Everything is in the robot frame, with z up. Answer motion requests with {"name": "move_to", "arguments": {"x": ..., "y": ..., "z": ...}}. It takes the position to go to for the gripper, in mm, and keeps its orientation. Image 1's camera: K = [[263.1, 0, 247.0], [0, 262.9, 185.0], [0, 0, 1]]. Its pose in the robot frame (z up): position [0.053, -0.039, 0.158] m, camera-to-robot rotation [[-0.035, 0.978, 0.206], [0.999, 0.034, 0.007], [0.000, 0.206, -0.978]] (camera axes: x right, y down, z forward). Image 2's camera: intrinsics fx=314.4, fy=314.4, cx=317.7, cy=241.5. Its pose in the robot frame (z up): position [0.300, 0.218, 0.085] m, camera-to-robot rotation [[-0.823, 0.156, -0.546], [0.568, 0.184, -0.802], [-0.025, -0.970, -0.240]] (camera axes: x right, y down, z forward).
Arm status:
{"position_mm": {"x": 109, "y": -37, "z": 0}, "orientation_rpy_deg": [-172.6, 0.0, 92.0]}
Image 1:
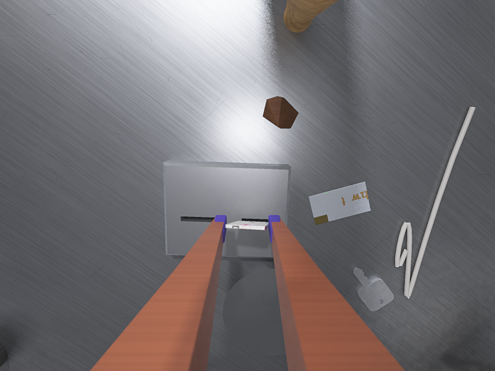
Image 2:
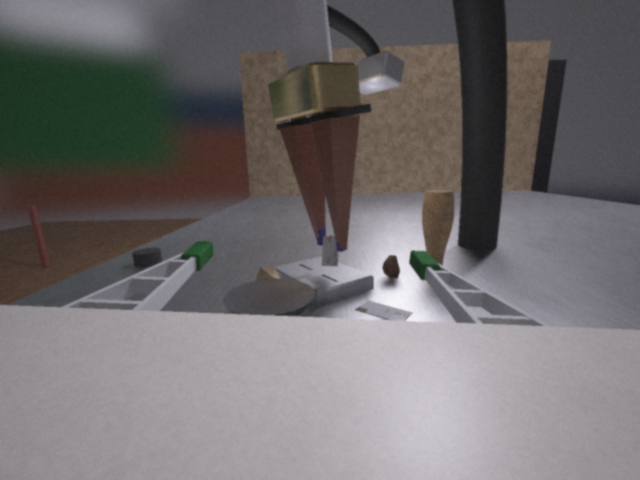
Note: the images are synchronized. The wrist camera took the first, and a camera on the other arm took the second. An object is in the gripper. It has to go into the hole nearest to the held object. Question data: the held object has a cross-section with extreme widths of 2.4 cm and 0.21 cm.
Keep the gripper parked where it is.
{"name": "move_to", "arguments": {"x": 109, "y": -37, "z": 0}}
